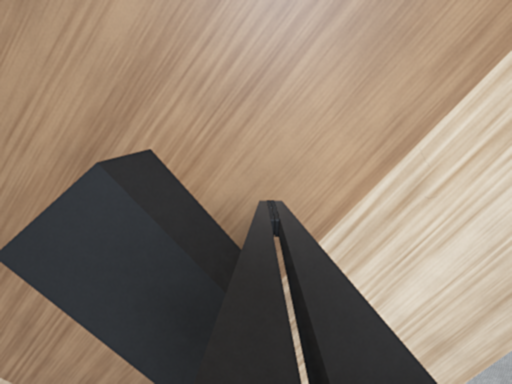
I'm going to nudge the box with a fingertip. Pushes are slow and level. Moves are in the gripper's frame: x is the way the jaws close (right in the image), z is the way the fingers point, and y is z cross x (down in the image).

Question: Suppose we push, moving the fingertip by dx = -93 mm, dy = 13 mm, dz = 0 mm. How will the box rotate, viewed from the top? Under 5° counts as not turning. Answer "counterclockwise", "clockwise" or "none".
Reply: counterclockwise

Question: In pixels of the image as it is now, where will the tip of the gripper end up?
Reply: [118, 227]

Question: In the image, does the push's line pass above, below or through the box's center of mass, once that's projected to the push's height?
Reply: Above it
